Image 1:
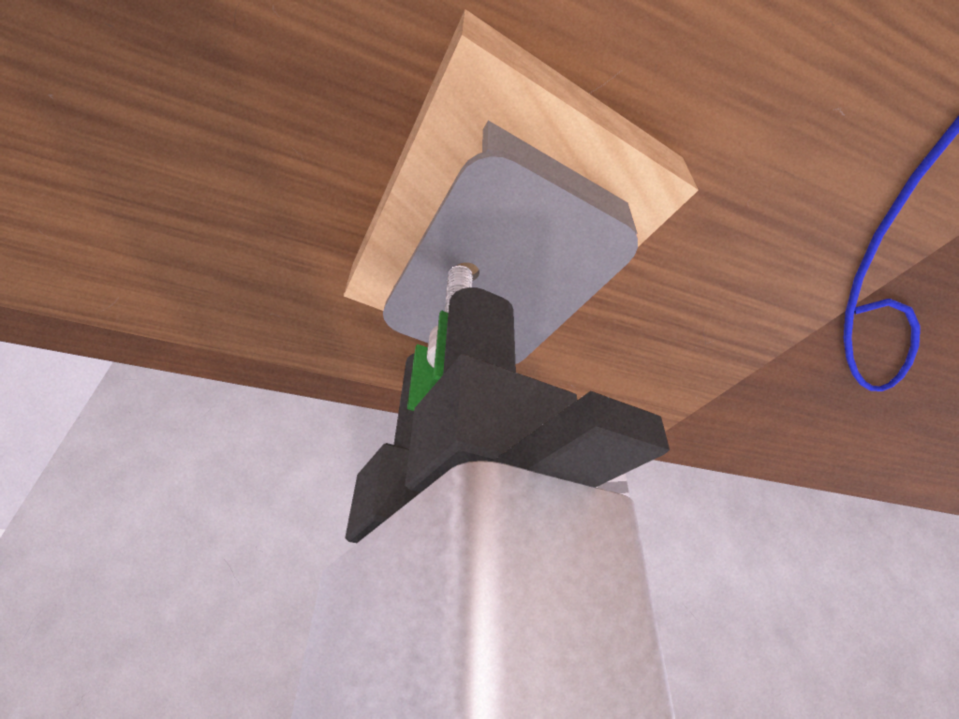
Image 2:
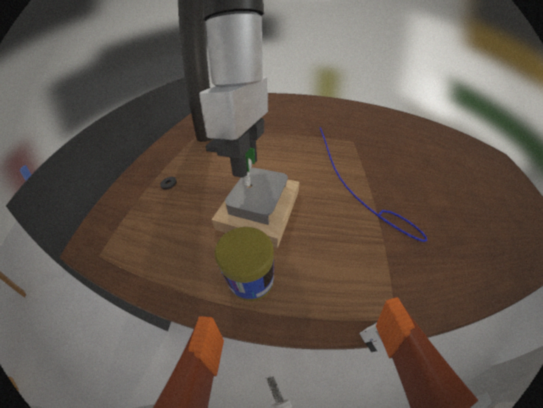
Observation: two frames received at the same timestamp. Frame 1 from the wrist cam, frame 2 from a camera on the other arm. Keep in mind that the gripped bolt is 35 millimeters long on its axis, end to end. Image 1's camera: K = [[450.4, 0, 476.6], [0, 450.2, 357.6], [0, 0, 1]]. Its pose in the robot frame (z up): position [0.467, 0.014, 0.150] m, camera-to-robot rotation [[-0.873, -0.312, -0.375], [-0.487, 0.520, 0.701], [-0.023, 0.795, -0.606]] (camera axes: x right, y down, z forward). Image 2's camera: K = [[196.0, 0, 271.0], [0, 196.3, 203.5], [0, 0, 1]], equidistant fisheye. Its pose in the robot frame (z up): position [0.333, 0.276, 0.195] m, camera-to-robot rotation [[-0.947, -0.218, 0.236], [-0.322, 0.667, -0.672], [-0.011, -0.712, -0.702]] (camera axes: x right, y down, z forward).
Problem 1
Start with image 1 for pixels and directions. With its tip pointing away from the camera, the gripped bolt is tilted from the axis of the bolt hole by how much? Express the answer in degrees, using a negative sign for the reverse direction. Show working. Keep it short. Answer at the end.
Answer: Tip at (460, 274)
10 mm back along its center line: (458, 296)
If it were straight, that would be at (458, 296)
The difference has a component of 0.0 px toward the camera
At about 2.3 px/mm, that's 0.0 / 2.3 = 0.0 mm
Its back end leans asin(0.0 / 10) = 0° that way
=> 0
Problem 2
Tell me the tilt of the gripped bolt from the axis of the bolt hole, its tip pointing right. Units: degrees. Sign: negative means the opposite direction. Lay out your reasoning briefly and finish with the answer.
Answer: Tip at (460, 274)
10 mm back along its center line: (458, 296)
If it were straight, that would be at (458, 296)
The difference has a component of 0.0 px right
At about 3.23 px/mm, that's 0.0 / 3.23 = 0.0 mm
Its back end leans asin(0.0 / 10) = 0° that way
=> 0
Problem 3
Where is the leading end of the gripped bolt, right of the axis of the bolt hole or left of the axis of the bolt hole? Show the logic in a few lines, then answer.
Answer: Tip at (460, 274), bolt hole at (466, 272)
Gap along the axis ≈ 1.7 mm
Pushed straight in, it lands at (460, 270)
Its miss has a component of 6.2 px left
Scale that way ≈ 3.07 px/mm
Offset = 6.2 / 3.07 = 2.0 mm
=> left
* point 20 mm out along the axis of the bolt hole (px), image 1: (464, 317)
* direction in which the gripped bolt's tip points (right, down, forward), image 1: [0.02, -0.80, 0.61]
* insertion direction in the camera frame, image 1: [0.02, -0.80, 0.61]
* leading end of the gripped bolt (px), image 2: (247, 184)
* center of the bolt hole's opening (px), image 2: (249, 185)
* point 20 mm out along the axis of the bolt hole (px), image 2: (247, 173)
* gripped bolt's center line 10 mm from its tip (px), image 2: (246, 178)
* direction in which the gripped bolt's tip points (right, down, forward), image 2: [0.01, 0.71, 0.70]
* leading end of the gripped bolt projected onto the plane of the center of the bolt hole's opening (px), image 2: (247, 185)
